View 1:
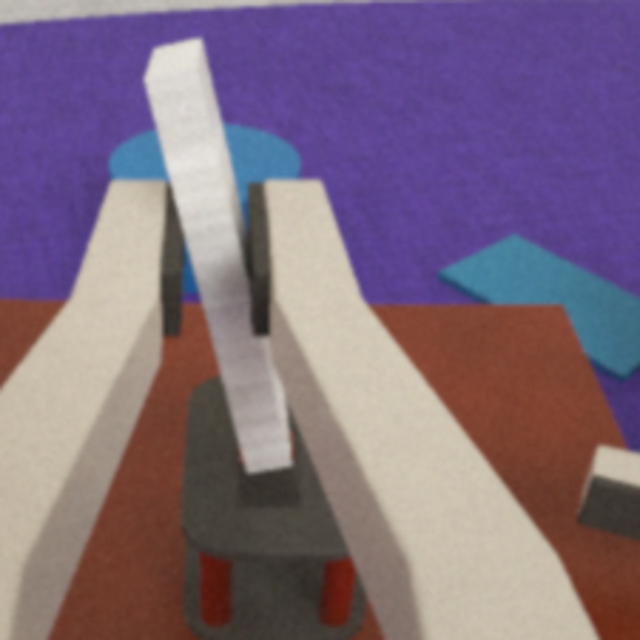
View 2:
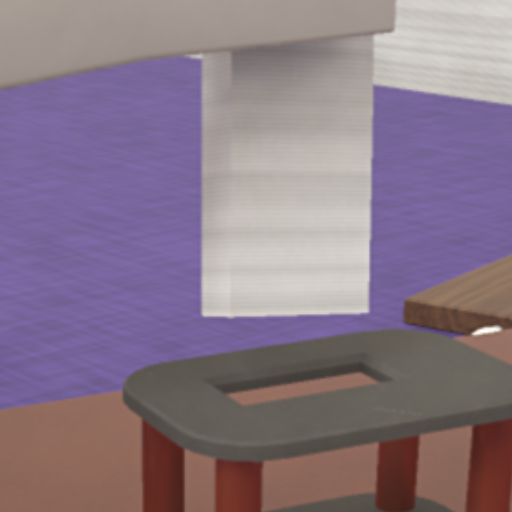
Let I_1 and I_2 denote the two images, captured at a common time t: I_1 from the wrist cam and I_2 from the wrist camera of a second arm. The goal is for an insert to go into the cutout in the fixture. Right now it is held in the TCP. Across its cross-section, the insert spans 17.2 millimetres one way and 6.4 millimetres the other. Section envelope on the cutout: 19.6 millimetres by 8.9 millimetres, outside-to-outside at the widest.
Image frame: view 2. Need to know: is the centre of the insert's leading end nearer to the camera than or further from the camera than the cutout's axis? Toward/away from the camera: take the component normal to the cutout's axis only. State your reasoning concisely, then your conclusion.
View 2: tip at (285, 314), cutout at (305, 377)
View 1: tip at (267, 435), cutout at (267, 460)
Let g be the gap along the axis, d the offset away from view 2's camera, and s the offset to the right in view 2
s ≈ -2.5 mm
In view 2 it looks 6.9 mm out along the axis: 0.95 g + 0.31 d = 6.9
In view 1 it looks -0.2 mm across the axis (right is positive): -0.89 d + 0.45 s = -0.2
Solving: g = 7.6 mm, d = -1.0 mm
Answer: nearer
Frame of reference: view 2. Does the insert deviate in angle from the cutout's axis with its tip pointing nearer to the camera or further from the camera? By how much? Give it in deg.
nearer, 14°
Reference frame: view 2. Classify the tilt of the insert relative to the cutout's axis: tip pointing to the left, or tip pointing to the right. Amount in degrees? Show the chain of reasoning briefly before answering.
Tip at (285, 314)
20 mm back along its center line: (287, 123)
If it were straight, that would be at (290, 125)
The difference has a component of 3.7 px to the left
At about 9.53 px/mm, that's 3.7 / 9.53 = 0.4 mm
Its rear end leans asin(0.4 / 20) = 1° that way, so its tip points to the right
Answer: right, 1°
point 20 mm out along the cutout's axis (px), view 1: (271, 359)
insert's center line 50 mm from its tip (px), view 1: (190, 123)
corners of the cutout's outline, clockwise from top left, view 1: (239, 421), (293, 421), (297, 504), (238, 503)
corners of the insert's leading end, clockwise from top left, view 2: (202, 315), (336, 312), (368, 312), (230, 316)
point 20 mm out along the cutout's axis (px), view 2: (312, 197)
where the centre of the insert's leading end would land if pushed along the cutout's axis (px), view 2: (283, 380)
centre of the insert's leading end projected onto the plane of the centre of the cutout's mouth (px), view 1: (265, 472)
